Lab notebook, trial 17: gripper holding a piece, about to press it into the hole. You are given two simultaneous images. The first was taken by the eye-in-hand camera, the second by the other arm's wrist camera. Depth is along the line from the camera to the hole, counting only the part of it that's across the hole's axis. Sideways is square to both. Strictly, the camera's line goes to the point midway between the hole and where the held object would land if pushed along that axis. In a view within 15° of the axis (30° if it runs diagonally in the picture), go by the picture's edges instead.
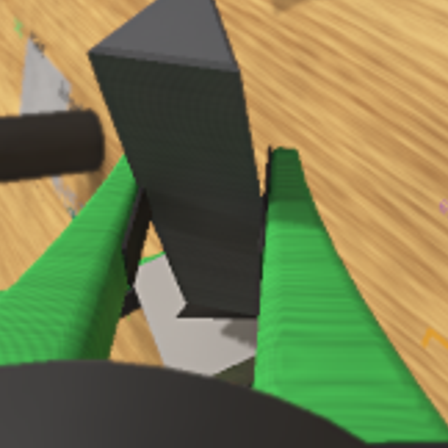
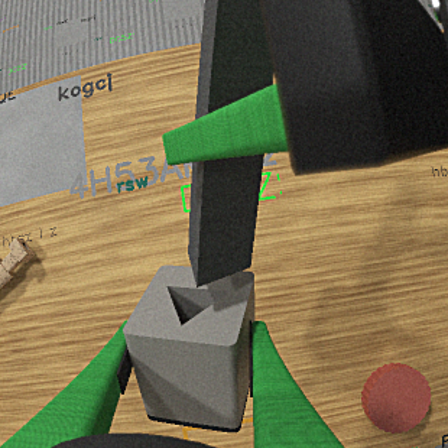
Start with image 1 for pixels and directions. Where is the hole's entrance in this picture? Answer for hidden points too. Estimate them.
[225, 294]

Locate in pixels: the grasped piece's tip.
[241, 287]

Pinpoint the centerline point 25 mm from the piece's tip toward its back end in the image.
[225, 225]

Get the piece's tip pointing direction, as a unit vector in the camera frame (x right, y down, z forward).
[0.04, 0.63, 0.77]

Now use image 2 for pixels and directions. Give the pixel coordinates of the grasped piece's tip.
[211, 270]

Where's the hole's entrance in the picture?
[192, 300]

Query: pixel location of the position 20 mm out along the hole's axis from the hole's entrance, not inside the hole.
[186, 241]

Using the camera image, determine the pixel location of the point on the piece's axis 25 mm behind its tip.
[217, 187]

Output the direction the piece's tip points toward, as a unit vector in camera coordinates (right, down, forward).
[-0.10, 0.85, 0.52]

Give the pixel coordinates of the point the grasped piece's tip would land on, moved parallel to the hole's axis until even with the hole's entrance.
[213, 294]

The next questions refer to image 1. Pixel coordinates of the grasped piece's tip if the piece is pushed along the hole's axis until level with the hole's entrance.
[251, 306]

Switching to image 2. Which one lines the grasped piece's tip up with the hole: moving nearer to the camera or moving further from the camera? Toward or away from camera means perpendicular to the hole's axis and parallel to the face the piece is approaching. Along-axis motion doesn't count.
Nearer

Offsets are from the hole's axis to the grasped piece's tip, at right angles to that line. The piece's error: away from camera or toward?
Away from the camera.

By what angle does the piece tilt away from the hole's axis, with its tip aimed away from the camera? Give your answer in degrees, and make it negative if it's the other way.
-3.3

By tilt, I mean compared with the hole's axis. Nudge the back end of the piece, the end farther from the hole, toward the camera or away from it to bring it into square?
Toward the camera

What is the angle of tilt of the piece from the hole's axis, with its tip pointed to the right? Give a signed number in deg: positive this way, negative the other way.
-7.3

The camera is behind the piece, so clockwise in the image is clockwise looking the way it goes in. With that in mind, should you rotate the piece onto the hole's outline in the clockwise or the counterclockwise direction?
Rotate it in the counterclockwise direction.

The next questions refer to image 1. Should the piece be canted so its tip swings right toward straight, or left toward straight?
Right
